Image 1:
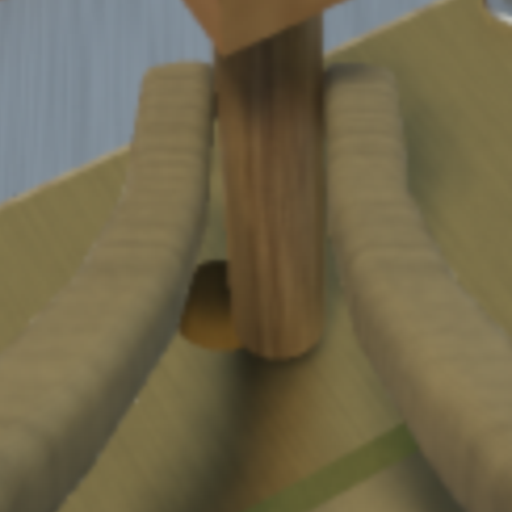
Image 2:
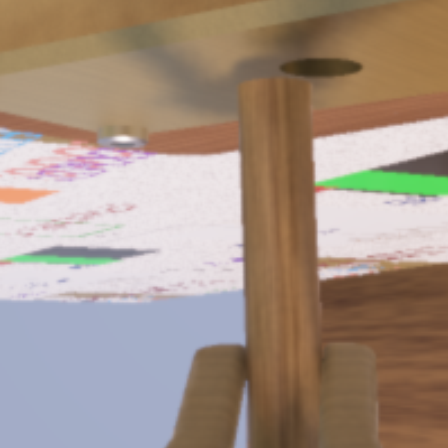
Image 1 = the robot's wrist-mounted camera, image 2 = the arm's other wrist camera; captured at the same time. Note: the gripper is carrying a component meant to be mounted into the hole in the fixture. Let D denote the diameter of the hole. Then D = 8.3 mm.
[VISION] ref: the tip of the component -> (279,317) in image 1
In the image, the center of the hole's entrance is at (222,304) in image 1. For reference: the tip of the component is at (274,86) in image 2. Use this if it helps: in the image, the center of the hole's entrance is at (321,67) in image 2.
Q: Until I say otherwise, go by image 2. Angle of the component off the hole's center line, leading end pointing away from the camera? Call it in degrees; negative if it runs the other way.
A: 0
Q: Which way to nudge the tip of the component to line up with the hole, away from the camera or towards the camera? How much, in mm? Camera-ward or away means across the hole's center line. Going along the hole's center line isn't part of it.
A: away, 2.4 mm
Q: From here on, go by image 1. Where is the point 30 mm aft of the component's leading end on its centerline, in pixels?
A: (268,72)
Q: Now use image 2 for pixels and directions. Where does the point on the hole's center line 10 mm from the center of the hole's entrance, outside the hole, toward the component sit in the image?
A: (322,167)
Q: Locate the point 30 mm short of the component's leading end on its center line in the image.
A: (285,399)
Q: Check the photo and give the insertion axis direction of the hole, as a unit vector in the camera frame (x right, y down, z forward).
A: [-0.01, -0.99, 0.15]
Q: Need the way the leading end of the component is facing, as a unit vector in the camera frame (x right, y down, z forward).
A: [-0.04, -0.99, 0.15]
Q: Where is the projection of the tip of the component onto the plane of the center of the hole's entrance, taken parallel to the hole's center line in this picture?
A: (274,62)
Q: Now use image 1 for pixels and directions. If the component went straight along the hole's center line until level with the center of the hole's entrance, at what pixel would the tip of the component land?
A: (278,334)
